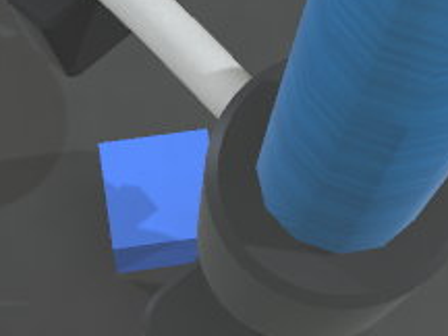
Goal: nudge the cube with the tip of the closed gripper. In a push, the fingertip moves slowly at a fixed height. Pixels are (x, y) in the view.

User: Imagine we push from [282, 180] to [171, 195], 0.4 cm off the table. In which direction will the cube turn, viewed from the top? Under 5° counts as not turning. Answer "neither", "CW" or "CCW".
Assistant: CCW
